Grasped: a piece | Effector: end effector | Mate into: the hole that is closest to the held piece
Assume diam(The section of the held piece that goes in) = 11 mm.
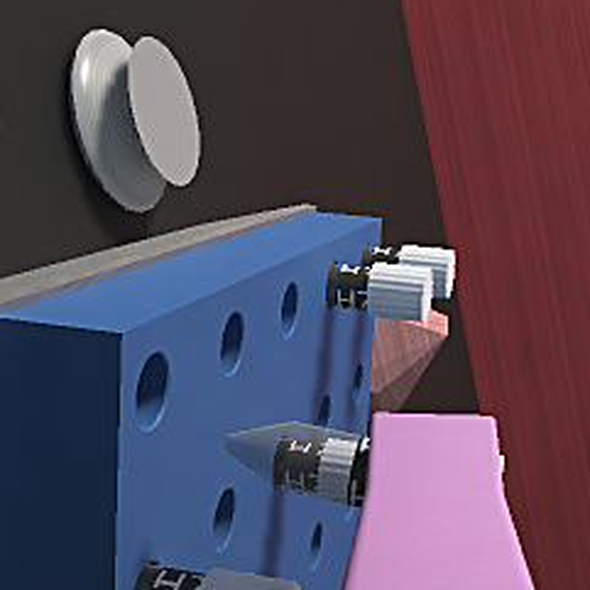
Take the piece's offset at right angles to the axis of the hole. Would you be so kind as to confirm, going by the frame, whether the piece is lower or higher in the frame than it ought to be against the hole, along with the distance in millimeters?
Lower, 6.4 mm
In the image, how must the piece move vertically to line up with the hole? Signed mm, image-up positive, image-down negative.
+6.4 mm
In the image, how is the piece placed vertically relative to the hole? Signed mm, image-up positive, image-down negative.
-6.4 mm
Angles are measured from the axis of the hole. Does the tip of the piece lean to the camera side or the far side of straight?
It leans to the camera side, by 4°.
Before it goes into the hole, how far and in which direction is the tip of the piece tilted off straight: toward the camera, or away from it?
4° toward the camera
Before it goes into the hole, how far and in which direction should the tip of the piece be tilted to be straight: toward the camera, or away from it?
4° away from the camera
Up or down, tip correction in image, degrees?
Down 4°
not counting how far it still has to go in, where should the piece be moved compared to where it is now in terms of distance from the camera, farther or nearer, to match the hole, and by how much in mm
nearer, 6.0 mm
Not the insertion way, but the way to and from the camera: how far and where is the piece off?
6.0 mm too far from the camera
